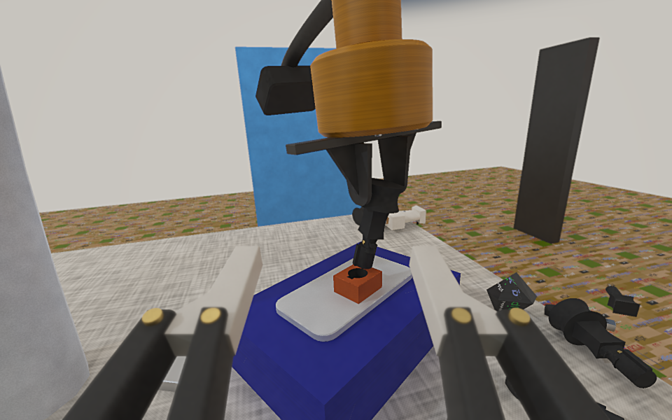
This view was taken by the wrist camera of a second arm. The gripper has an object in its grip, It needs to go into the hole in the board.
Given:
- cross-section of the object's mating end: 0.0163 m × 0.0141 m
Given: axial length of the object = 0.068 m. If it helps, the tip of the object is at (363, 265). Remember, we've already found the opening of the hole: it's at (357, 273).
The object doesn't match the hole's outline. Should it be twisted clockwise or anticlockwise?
anticlockwise
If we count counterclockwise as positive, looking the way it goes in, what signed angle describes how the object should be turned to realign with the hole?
28°
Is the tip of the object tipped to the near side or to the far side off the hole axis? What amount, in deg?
Near side, 2°
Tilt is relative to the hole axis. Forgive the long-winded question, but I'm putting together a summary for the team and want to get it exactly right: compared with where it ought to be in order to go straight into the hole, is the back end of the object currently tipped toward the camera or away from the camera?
Away
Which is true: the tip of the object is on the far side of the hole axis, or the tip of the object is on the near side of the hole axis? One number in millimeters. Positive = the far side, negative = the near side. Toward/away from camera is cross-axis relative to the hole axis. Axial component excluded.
2.8
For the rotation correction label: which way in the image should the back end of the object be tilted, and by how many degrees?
Left, 13°
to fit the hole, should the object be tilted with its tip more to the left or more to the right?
right
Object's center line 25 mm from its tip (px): (370, 236)
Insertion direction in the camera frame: [0.04, 0.95, 0.30]
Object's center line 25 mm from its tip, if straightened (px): (363, 236)
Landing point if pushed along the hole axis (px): (363, 271)
